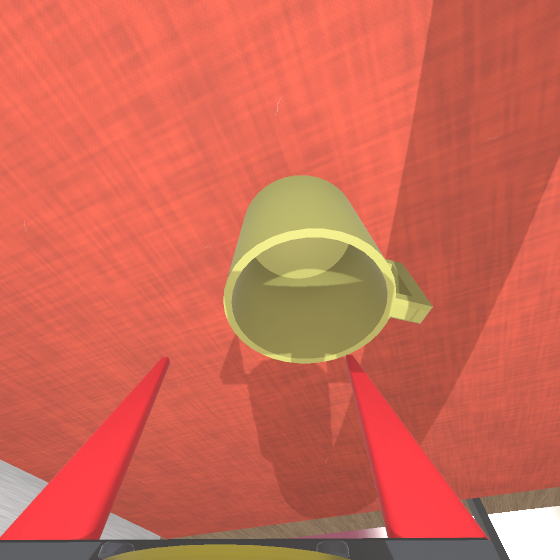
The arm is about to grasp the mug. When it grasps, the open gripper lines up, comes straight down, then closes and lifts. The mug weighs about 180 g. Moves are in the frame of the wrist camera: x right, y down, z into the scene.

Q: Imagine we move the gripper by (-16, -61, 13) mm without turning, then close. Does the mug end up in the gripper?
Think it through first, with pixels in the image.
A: Open fingertips: (143, 201) and (299, 198)
Their height above the table: 57 mm
Way in: clear.
Between the pads: nothing. They close 3 mm to the side of it.
Answer: No.

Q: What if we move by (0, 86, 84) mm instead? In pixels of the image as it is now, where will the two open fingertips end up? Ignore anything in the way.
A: (219, 452) and (315, 452)

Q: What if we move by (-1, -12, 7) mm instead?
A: (174, 323) and (339, 321)

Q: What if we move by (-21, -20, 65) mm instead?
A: (177, 294) and (284, 293)

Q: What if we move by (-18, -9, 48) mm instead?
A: (172, 317) and (291, 315)
